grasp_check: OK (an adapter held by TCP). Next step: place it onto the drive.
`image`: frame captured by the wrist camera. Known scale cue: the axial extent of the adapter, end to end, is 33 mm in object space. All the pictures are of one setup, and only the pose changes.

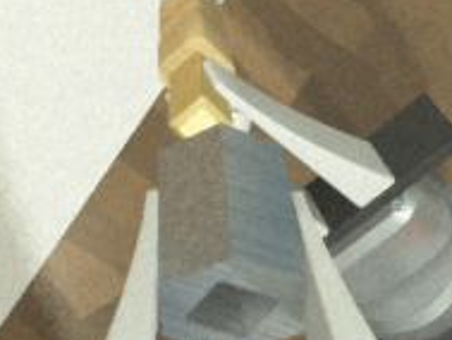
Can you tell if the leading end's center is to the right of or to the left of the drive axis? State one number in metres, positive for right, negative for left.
0.0031
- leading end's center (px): [220, 172]

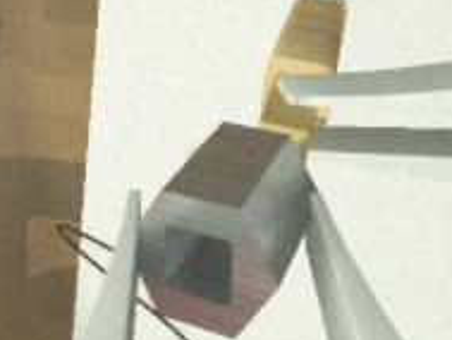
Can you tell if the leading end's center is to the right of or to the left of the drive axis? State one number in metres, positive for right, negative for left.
-0.0035
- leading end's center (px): [253, 182]

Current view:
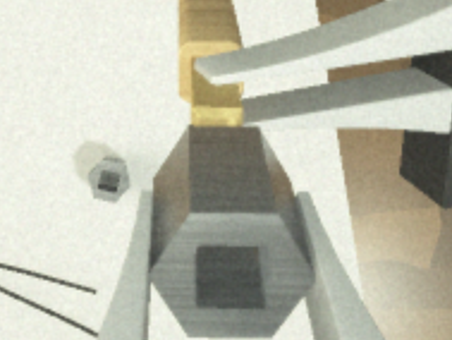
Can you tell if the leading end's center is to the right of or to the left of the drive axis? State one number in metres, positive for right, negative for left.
0.0000
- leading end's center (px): [221, 178]

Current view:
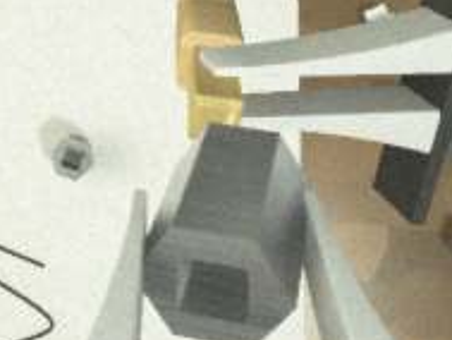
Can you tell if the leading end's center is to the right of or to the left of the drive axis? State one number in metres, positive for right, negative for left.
0.0047
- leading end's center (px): [242, 176]

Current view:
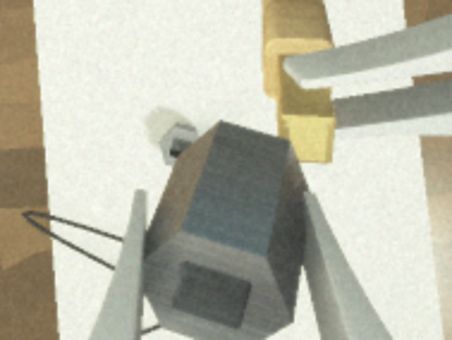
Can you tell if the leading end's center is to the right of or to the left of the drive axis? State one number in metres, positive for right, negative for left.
-0.0145
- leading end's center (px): [244, 175]

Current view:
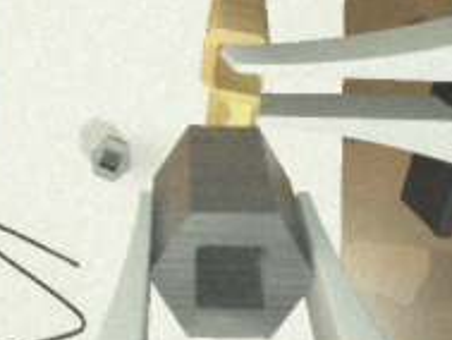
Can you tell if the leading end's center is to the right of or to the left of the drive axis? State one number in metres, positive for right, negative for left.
-0.0017
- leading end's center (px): [221, 178]
